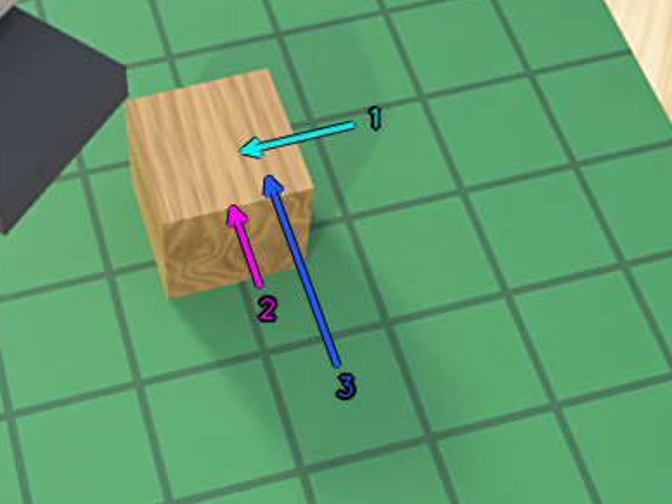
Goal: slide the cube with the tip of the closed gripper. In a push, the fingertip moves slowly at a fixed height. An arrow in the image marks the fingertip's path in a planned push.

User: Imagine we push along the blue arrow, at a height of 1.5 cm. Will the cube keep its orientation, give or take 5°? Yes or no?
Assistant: No
